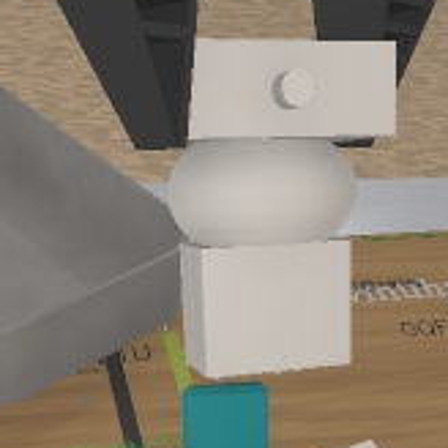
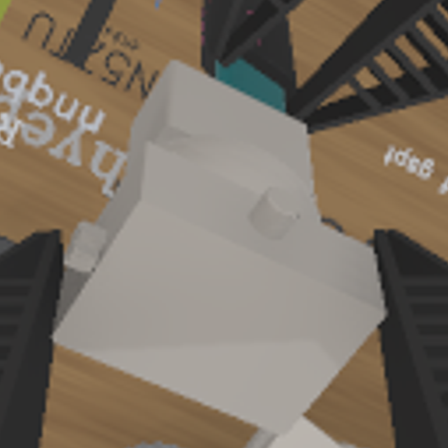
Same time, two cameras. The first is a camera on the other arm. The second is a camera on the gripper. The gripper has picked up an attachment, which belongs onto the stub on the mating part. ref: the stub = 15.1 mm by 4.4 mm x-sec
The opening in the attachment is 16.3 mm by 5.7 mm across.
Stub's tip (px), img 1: (225,384)
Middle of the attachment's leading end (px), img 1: (266,363)
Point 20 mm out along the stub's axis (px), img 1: (222,266)
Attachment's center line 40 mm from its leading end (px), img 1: (260,116)
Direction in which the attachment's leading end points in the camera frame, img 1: [0.03, 0.96, 0.26]
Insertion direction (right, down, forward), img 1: [0.01, 0.96, 0.29]
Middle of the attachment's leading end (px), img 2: (219,126)
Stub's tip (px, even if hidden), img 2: (253,140)
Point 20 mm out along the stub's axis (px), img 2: (256,204)
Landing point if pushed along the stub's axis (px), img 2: (219,116)
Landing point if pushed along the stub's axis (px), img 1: (267,382)
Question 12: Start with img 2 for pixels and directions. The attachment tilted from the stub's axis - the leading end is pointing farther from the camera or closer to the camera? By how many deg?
Closer, 2°
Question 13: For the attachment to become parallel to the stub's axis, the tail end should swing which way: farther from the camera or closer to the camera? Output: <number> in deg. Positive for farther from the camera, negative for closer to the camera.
-2
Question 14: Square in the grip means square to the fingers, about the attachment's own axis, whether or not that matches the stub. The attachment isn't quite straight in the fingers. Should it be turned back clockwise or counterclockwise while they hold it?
It should be turned back counterclockwise, 29 degrees.
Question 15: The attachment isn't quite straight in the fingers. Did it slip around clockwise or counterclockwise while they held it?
It slipped around clockwise, 29 degrees.
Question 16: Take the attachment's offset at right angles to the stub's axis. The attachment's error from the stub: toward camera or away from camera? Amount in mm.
Toward camera, 5 mm.
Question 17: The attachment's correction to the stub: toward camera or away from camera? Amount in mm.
Away from camera, 5 mm.
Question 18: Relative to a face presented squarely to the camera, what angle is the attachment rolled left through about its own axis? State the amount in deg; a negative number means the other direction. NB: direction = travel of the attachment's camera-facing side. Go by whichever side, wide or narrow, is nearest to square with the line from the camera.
-29
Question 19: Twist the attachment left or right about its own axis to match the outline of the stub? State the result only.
Right
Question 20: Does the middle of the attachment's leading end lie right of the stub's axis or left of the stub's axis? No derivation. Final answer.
Left
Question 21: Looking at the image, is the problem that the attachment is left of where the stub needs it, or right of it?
It's left of it.
